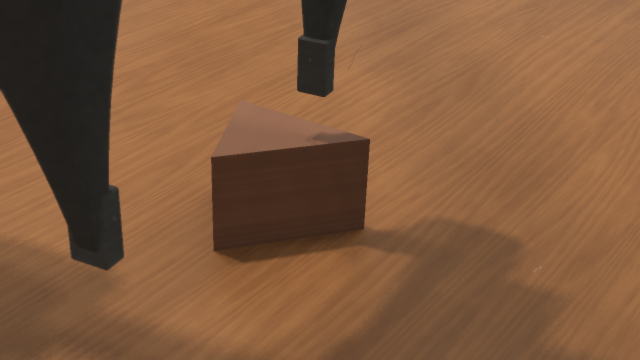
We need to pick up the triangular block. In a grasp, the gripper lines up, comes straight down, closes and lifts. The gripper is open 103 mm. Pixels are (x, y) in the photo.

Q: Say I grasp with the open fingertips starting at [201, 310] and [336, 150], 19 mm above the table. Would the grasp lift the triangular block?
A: Yes.
